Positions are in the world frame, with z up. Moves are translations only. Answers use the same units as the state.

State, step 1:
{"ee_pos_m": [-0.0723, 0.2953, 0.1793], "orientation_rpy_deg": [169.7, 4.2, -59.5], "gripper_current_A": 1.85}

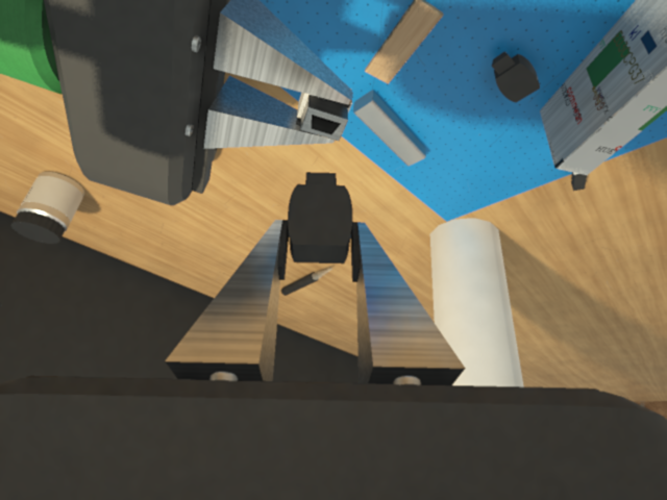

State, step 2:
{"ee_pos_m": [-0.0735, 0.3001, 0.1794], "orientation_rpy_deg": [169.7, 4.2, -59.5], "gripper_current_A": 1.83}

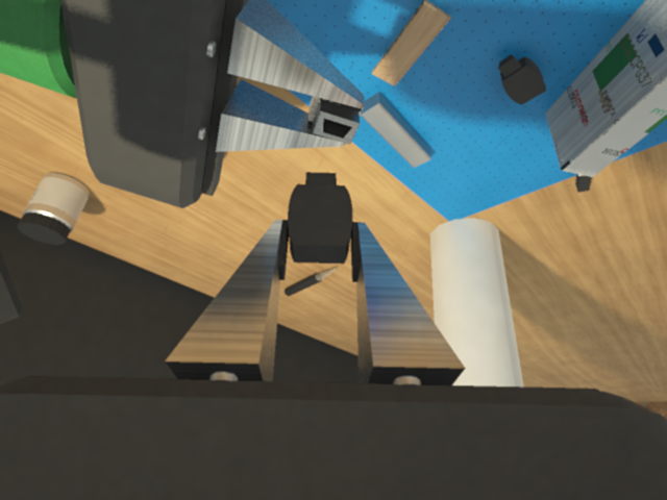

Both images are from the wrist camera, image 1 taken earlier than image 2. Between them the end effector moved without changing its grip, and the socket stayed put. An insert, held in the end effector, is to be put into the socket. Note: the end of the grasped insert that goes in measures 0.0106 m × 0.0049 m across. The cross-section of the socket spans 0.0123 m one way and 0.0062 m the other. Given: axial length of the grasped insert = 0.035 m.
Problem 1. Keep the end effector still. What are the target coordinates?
[-0.0735, 0.3001, 0.1794]

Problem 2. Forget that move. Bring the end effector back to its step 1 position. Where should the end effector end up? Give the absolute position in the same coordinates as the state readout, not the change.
[-0.0723, 0.2953, 0.1793]
